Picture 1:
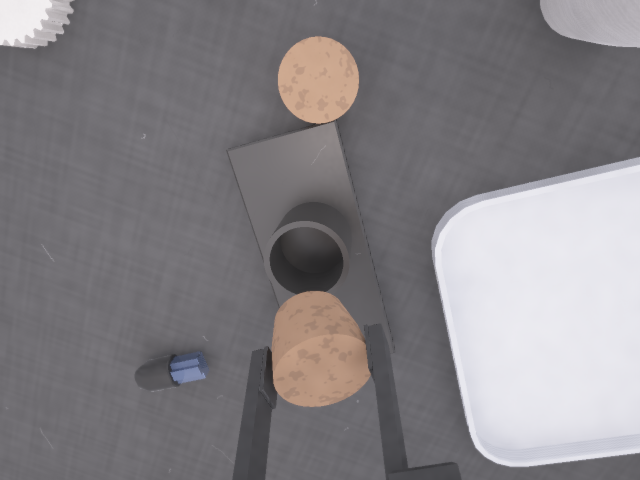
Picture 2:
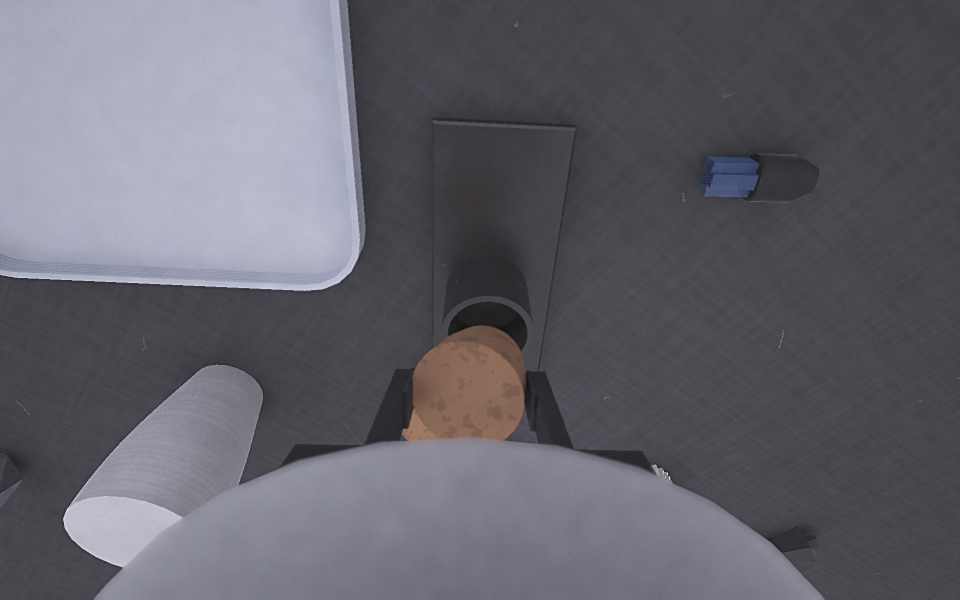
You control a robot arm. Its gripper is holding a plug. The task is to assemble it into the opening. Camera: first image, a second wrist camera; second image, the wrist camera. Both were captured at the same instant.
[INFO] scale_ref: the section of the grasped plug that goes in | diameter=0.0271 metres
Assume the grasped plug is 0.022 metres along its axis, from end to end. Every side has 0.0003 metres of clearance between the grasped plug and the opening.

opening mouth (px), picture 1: x=306, y=262
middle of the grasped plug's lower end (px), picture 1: x=309, y=319
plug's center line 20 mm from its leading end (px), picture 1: x=322, y=366
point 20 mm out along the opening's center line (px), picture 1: x=298, y=284
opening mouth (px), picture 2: x=487, y=335
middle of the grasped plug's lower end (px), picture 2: x=484, y=363
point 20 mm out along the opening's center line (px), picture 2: x=488, y=373
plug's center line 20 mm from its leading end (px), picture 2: x=468, y=392
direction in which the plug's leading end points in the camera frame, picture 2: [0.22, -0.25, 0.94]
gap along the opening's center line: 2.66 cm
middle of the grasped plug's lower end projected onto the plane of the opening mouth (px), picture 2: x=483, y=311
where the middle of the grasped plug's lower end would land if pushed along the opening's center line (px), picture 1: x=318, y=284
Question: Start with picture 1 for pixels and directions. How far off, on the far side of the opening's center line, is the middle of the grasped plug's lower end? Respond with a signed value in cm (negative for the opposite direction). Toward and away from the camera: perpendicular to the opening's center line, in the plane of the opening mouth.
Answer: +0.73
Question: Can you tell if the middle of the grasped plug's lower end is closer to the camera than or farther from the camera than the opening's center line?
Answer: farther
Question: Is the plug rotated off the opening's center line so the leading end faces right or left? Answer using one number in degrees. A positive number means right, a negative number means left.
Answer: -20.1
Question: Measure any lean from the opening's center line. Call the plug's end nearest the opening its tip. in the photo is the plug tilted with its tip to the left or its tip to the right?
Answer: left
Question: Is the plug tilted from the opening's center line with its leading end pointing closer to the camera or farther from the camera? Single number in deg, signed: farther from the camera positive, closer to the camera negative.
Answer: -8.3
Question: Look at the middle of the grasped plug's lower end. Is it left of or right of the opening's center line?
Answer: right
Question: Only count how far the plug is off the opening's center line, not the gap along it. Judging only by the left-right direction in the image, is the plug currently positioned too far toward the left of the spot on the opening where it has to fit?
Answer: No
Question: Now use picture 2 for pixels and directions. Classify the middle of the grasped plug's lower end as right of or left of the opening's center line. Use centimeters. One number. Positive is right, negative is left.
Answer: -0.13
